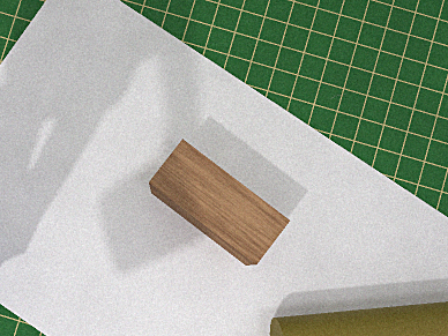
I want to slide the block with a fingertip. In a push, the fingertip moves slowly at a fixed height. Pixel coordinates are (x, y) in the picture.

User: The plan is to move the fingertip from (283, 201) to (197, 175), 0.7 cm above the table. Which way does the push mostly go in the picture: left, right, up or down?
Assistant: left

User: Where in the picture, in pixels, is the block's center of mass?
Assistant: (216, 205)

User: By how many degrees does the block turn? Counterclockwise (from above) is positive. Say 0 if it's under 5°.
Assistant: 9
